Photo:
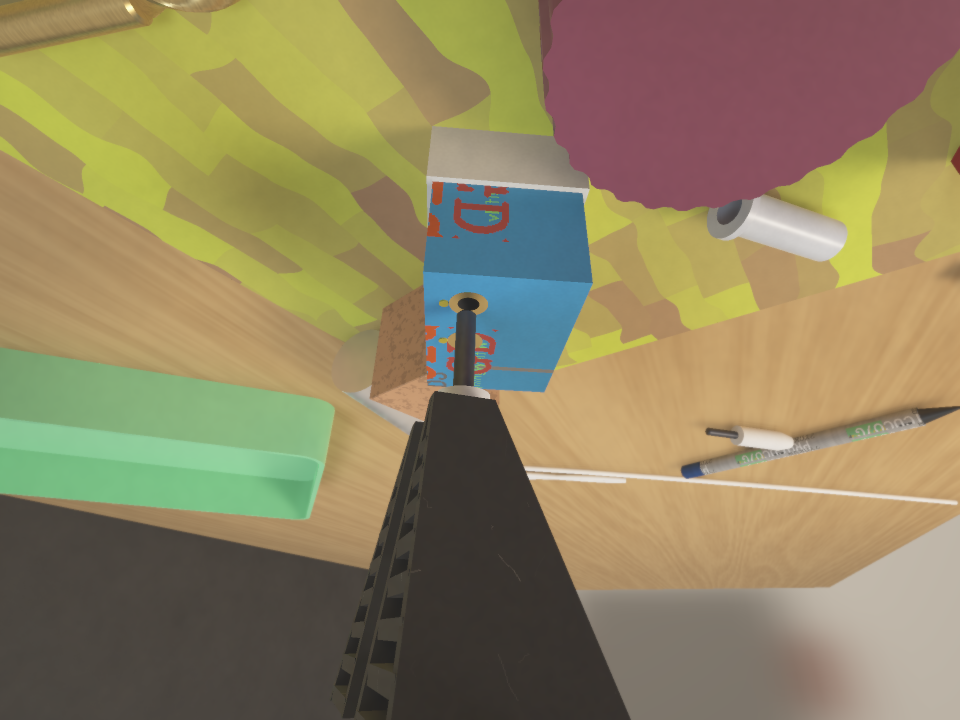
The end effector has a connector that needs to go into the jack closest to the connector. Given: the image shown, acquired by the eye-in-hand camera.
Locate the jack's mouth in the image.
[468, 304]
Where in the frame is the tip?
[466, 313]
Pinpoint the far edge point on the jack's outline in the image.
[468, 310]
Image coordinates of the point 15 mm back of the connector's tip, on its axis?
[463, 381]
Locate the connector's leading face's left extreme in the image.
[459, 312]
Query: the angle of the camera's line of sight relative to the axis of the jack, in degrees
54°
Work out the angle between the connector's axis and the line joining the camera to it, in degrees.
59°
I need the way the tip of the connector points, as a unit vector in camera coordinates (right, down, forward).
[0.03, -0.90, 0.43]
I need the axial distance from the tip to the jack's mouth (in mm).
2 mm
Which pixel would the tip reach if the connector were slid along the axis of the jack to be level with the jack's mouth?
[466, 305]
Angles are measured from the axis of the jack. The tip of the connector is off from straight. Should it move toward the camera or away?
away
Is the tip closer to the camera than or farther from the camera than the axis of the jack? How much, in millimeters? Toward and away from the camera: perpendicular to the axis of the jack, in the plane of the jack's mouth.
0 mm
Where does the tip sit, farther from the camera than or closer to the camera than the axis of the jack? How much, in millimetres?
0 mm
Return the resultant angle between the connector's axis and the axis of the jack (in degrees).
4°
